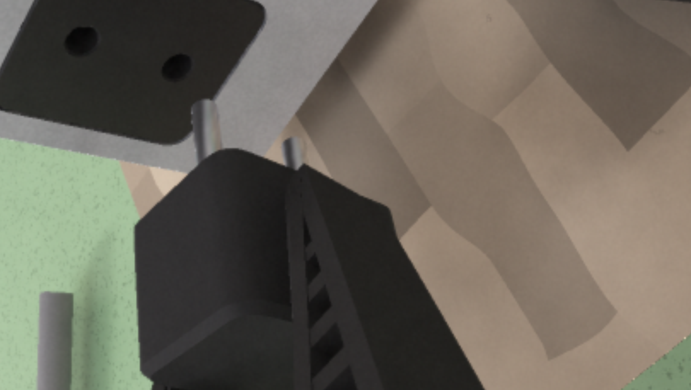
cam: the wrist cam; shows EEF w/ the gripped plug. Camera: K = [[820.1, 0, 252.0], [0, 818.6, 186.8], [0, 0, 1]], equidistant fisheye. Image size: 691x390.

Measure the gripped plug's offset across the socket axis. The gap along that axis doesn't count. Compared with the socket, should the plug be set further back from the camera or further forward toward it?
Further forward
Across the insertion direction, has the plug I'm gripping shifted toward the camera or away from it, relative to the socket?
It has shifted away from the camera.
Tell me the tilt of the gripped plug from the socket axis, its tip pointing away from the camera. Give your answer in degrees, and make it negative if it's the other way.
0
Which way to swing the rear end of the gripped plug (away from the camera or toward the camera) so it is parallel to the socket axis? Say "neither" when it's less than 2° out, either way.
neither
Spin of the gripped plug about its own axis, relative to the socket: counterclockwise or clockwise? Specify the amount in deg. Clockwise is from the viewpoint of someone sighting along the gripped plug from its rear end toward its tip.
1° clockwise
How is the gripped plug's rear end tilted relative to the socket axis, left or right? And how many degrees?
18° left
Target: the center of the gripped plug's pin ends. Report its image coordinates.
[250, 125]
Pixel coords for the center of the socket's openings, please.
[132, 55]
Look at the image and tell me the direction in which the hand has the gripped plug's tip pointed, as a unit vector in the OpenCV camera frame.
[-0.11, -0.81, 0.58]
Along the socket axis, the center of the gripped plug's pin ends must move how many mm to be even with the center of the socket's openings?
12.6 mm
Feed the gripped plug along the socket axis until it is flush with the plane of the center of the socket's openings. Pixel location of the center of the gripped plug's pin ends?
[222, 80]
